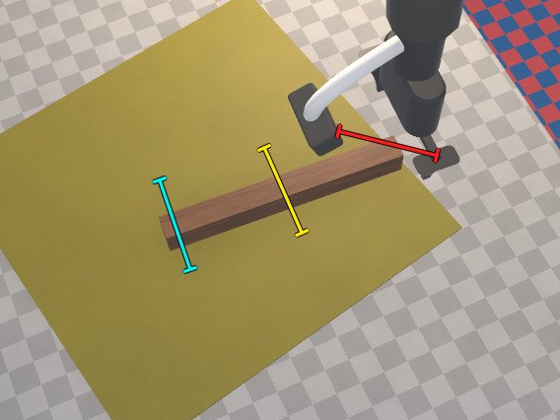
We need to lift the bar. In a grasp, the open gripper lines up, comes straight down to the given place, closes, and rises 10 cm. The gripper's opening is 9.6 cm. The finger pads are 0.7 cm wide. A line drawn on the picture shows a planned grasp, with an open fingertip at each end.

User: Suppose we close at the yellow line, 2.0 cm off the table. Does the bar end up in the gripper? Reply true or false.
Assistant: true
